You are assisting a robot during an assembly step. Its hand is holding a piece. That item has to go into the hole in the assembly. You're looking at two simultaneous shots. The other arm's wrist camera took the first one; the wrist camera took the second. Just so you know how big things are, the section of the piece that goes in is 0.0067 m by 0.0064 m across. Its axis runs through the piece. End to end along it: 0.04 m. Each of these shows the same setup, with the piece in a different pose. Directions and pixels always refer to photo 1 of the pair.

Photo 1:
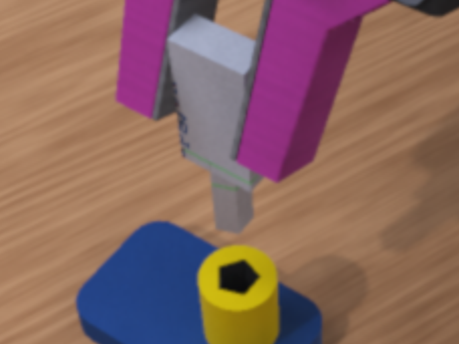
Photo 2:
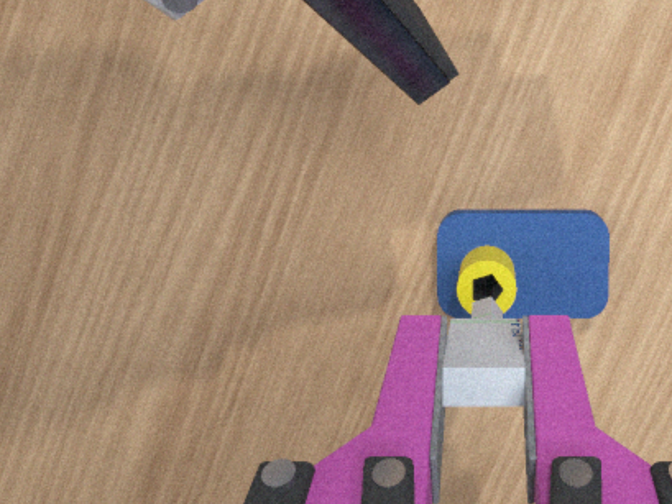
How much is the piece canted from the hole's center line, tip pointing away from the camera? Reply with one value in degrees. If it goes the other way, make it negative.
0
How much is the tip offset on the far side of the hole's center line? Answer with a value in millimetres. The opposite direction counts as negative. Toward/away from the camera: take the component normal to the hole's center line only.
0.0

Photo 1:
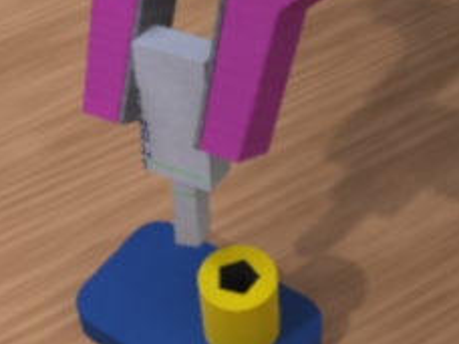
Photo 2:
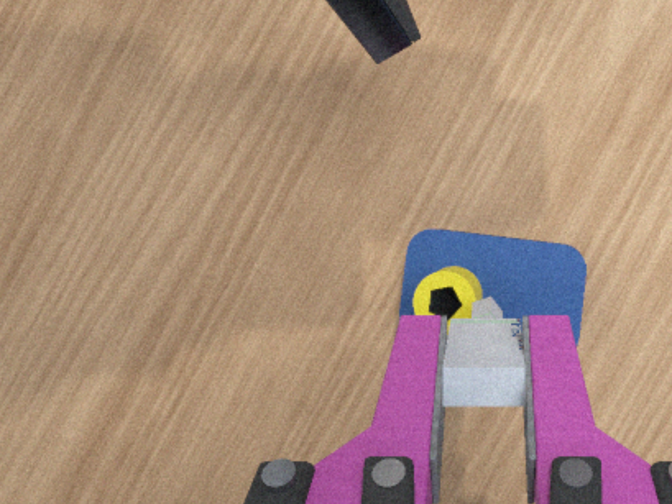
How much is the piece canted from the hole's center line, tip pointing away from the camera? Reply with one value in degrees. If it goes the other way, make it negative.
-11
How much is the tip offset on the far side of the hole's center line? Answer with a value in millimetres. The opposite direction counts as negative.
6.4

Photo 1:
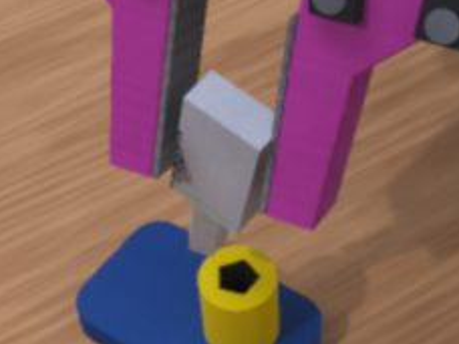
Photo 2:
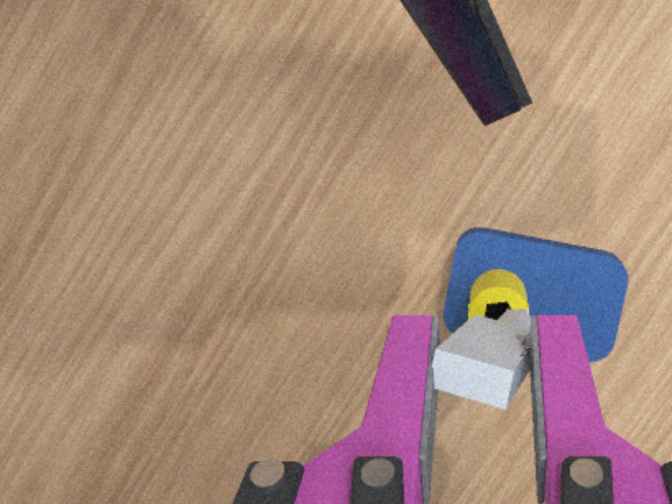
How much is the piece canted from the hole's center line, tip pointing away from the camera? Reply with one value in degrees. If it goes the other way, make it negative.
11
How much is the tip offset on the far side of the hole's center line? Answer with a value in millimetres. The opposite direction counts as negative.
-0.3

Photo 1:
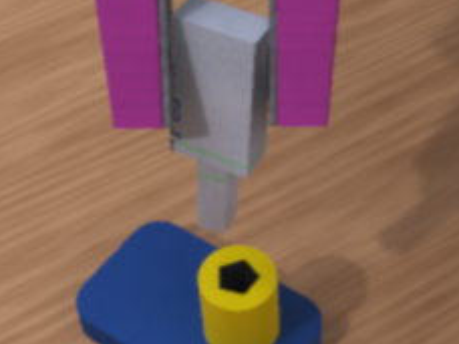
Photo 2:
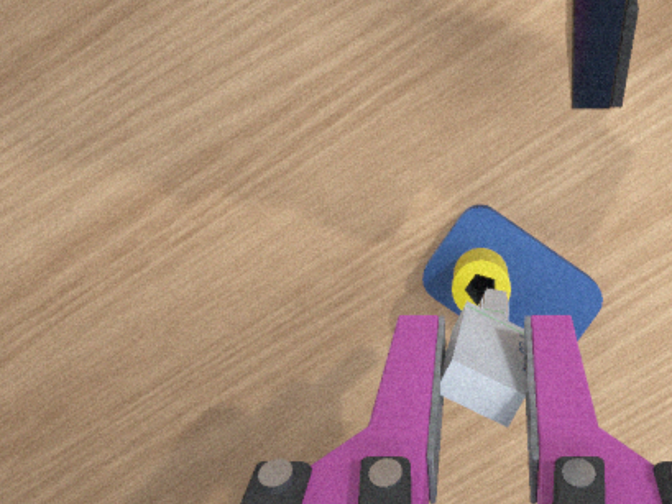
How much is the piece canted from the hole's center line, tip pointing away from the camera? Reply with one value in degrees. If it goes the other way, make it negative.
-6
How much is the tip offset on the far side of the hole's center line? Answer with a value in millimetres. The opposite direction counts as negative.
-1.9

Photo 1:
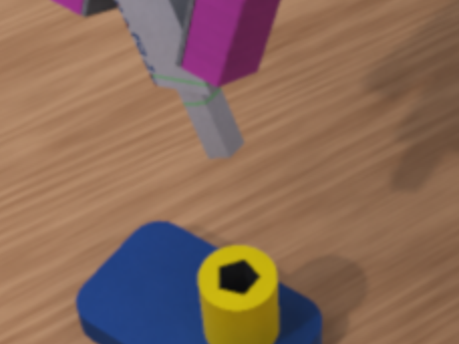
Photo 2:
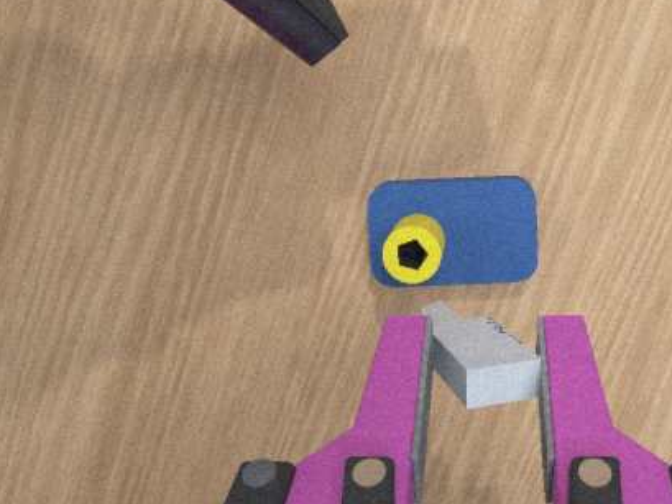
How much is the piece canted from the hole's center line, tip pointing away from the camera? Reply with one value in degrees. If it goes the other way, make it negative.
-14
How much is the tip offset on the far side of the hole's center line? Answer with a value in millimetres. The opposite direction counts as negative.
10.5

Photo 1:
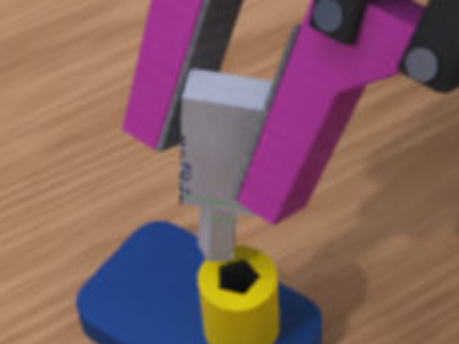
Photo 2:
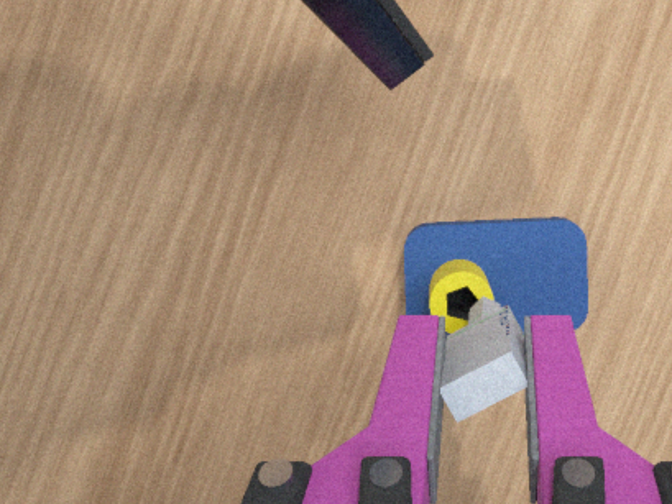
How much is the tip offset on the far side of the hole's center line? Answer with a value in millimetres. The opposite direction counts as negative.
4.0
